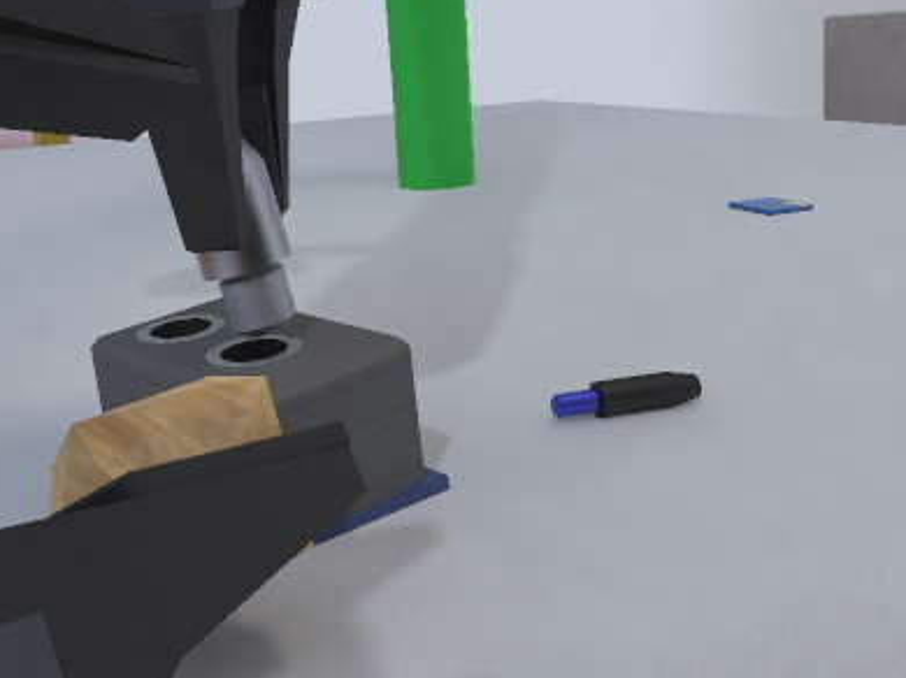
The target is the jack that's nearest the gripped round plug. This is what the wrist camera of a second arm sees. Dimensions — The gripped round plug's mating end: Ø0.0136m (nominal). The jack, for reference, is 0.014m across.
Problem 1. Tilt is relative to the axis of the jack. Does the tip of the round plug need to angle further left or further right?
Further left
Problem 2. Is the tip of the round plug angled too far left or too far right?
Too far right
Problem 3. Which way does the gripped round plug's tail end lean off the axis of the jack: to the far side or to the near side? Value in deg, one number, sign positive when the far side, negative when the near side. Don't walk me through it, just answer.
4.7
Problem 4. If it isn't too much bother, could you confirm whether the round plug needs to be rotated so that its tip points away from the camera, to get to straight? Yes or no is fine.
Yes
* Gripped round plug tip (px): [267, 329]
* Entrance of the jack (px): [254, 350]
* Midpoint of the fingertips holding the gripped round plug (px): [241, 232]
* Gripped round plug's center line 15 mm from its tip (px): [246, 260]
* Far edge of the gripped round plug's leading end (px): [267, 324]
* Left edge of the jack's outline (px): [219, 355]
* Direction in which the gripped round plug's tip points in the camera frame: [0.28, 0.95, 0.14]
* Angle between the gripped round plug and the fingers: 10.4 degrees
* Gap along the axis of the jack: 3.5 mm
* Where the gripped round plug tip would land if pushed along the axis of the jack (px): [270, 345]
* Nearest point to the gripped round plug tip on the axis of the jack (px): [251, 334]
